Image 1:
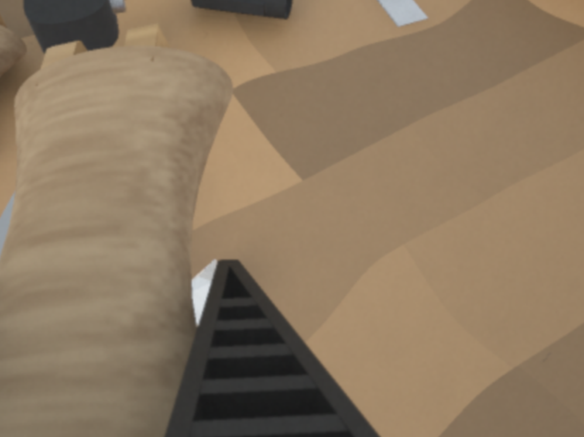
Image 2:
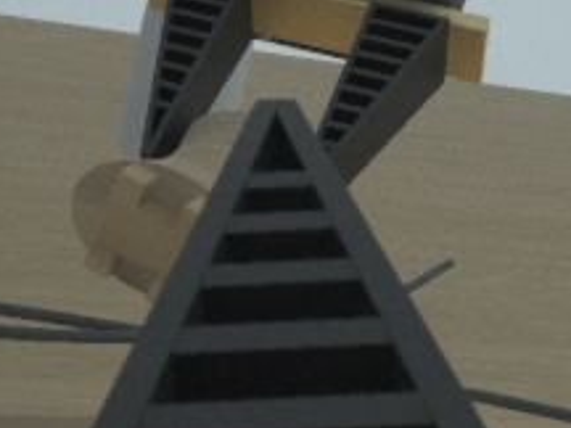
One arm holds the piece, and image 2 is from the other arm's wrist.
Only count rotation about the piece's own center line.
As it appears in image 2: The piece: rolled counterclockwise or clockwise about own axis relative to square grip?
Clockwise
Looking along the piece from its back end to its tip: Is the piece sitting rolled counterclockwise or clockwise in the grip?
Counterclockwise
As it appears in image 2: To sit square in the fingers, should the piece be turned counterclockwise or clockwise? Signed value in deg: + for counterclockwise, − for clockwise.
12
